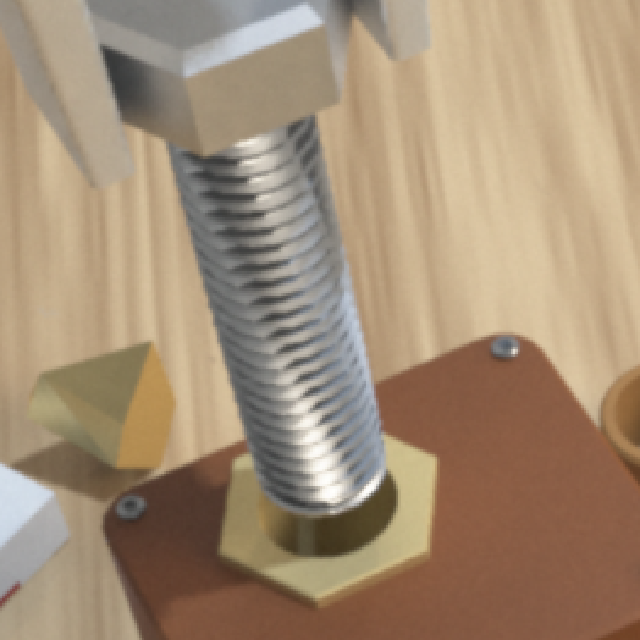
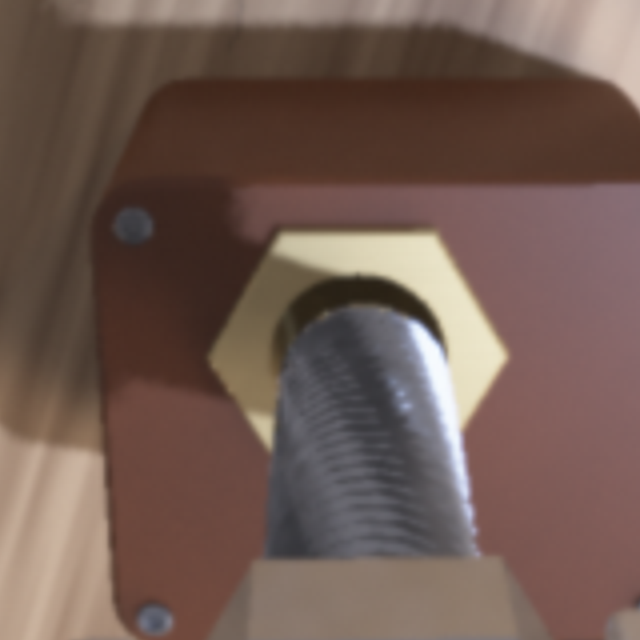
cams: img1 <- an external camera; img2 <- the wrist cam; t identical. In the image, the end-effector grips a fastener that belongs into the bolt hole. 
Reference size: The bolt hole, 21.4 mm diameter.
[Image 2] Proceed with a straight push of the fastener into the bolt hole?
Yes. It's lined up and straight, so slide it straight in.
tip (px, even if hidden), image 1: (322, 468)
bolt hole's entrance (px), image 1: (328, 502)
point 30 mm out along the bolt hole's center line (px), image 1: (295, 369)
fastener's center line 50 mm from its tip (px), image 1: (264, 227)
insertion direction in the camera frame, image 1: [0.05, 0.58, 0.81]
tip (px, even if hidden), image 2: (362, 383)
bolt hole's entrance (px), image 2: (358, 358)
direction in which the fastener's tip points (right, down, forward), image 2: [-0.06, -0.36, 0.93]
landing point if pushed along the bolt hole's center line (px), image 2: (361, 360)
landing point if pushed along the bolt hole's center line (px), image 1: (330, 502)
